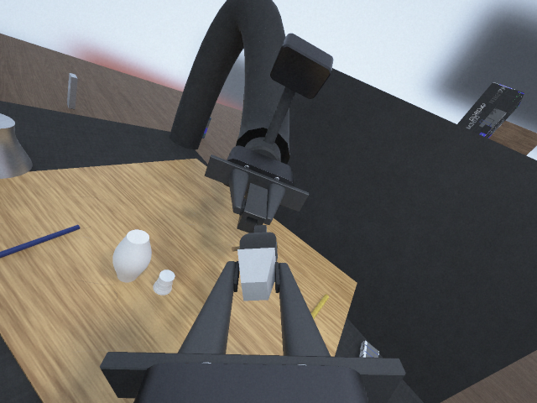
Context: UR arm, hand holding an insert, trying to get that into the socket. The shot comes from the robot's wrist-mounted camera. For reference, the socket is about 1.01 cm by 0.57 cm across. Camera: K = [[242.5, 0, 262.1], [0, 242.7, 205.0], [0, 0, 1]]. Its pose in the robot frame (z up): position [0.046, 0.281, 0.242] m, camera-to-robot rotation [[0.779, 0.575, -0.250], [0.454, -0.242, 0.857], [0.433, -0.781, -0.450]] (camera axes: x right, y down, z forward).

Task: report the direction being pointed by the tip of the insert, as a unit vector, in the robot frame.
[-0.42, 0.90, -0.11]
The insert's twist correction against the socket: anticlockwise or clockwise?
The twist correction is clockwise.
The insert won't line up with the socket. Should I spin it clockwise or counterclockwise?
Spin it 27.2° clockwise.
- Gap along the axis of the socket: 5 mm
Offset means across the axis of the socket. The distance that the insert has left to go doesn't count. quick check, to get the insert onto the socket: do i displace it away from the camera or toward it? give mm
toward the camera, 2 mm
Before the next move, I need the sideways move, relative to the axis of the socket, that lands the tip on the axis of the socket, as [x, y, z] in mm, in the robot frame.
[-7.1, -3.8, -0.2]
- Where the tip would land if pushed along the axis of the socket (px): (261, 224)
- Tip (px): (260, 227)
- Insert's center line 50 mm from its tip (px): (257, 265)
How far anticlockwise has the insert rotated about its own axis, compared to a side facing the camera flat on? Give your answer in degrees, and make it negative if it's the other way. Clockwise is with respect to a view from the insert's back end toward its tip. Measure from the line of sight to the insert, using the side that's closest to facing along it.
+9.7
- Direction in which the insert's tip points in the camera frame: [0.04, -0.37, 0.93]
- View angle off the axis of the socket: 35.0°
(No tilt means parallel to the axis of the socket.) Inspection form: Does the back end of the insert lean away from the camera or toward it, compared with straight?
The back end leans 9.0° toward the camera.
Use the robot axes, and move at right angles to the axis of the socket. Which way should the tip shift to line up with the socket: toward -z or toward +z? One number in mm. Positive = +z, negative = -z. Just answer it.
0
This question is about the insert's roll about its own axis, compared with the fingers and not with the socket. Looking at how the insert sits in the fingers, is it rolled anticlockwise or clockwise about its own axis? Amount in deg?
Anticlockwise, 6.7°
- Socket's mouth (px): (252, 220)
